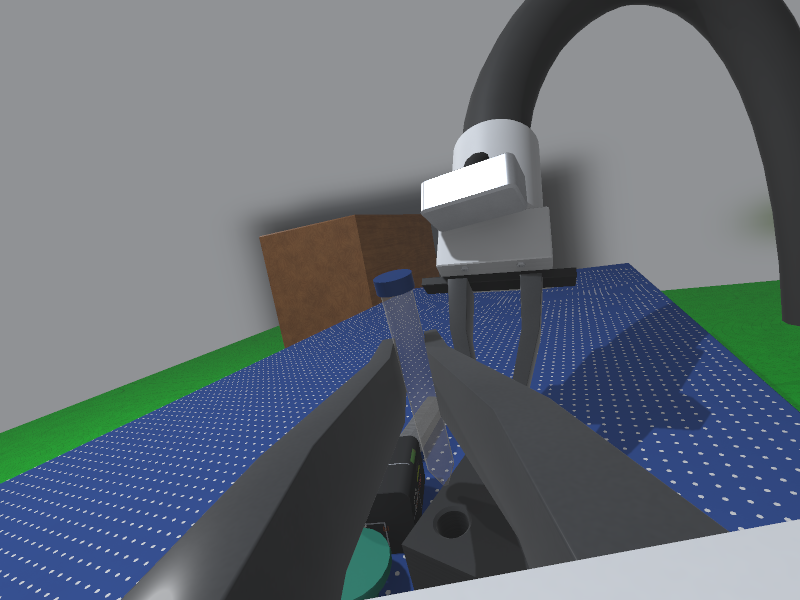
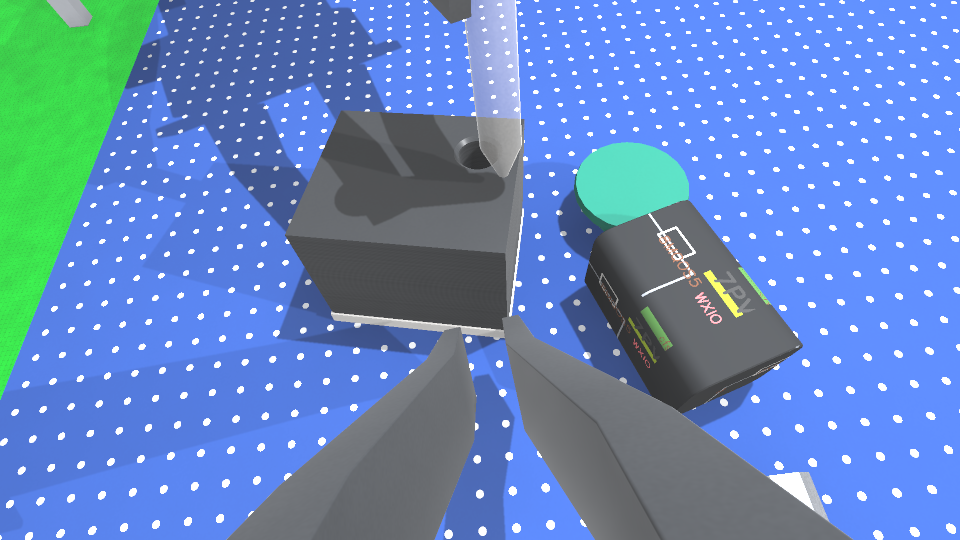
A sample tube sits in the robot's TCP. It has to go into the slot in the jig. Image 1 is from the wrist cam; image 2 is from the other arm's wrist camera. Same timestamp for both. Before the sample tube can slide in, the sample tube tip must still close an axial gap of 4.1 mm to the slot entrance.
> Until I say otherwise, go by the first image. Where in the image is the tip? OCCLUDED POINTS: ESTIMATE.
(445, 483)
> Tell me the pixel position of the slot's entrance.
(452, 521)
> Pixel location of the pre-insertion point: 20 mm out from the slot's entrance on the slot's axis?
(441, 476)
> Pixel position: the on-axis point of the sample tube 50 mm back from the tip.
(419, 381)
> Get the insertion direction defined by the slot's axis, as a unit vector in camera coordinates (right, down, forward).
[0.22, 0.95, 0.20]
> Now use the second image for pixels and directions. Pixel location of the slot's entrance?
(478, 151)
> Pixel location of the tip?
(503, 174)
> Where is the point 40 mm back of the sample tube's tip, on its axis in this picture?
(491, 32)
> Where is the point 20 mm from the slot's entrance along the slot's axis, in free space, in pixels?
(473, 96)
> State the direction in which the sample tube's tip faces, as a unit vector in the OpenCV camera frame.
[0.10, 0.64, 0.76]
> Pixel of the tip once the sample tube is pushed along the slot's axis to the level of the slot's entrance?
(503, 184)
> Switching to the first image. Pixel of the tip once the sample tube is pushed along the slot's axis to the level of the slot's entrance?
(447, 491)
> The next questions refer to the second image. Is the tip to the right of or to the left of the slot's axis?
right
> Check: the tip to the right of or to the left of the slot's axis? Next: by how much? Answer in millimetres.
right, 7 mm
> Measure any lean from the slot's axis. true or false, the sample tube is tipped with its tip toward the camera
true
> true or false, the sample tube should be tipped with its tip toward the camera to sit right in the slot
false
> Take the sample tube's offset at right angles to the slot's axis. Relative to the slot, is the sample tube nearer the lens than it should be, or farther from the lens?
Nearer
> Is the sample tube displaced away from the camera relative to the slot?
No
